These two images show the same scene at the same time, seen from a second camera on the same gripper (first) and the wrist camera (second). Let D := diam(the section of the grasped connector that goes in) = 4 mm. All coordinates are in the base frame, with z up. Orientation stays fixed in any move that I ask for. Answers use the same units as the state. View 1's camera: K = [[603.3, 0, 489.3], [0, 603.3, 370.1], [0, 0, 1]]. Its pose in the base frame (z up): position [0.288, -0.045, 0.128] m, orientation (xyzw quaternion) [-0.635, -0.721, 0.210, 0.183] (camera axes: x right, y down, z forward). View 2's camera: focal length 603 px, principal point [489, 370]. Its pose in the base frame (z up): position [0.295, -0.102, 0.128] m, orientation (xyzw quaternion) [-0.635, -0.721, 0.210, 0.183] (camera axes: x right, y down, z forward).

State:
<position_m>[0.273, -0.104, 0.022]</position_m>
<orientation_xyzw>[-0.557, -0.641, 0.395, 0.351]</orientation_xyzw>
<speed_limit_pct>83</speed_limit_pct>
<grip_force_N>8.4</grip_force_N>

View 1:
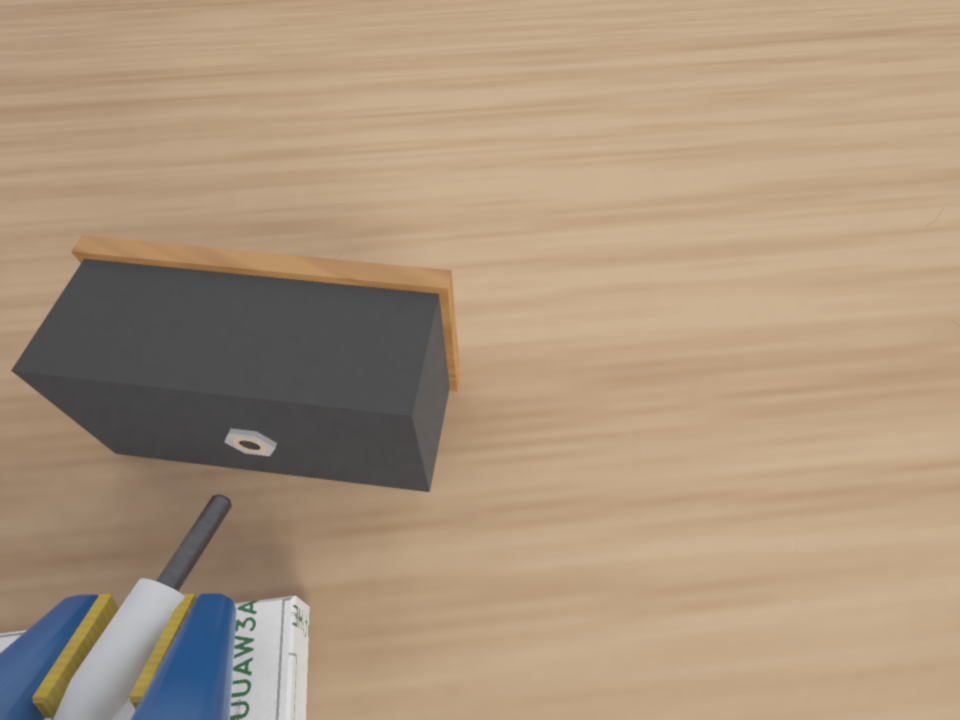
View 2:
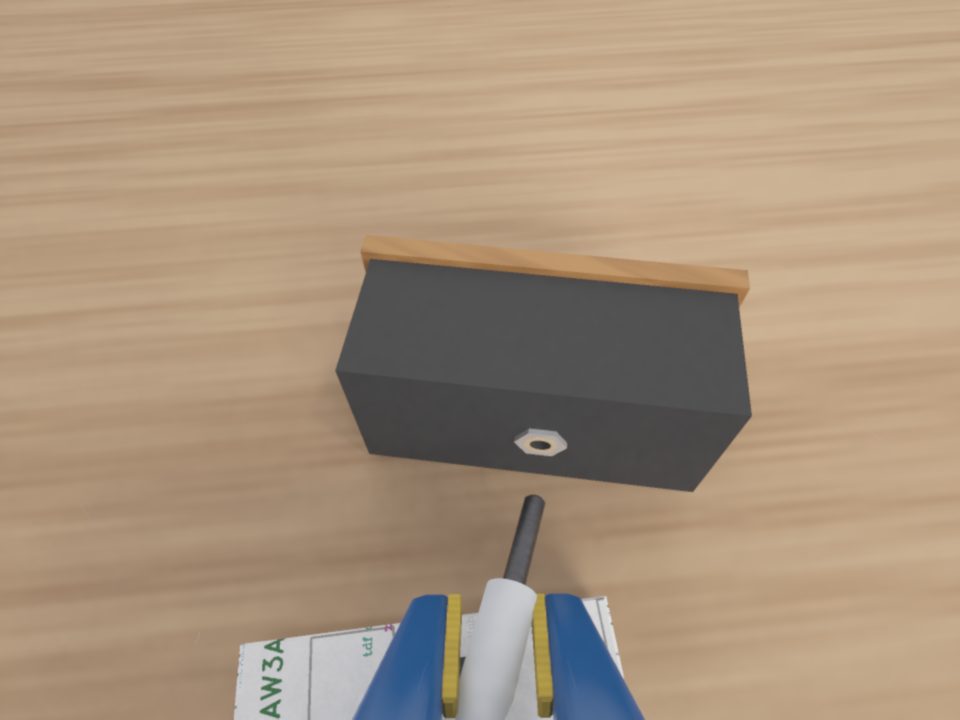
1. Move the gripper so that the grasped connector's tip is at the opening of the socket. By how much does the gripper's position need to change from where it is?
[-0.012, 0.000, -0.002]
